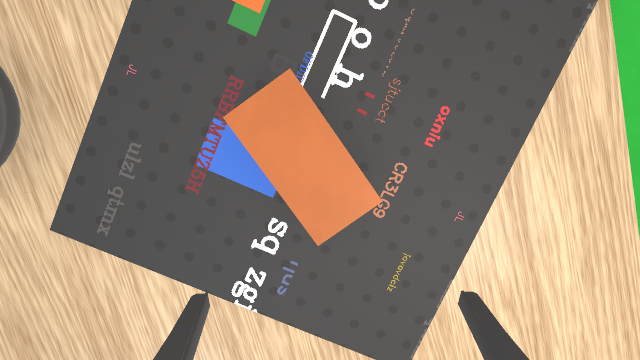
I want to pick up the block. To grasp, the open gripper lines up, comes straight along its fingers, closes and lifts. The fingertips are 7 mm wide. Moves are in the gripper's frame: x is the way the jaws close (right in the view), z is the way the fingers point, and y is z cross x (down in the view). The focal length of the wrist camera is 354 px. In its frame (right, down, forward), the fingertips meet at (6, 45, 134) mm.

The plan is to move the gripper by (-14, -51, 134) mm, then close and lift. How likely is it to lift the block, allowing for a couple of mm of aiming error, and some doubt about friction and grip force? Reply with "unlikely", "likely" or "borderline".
unlikely

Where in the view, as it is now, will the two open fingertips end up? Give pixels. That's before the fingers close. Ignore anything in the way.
(228, 80) and (376, 82)

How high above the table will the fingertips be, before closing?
47 mm
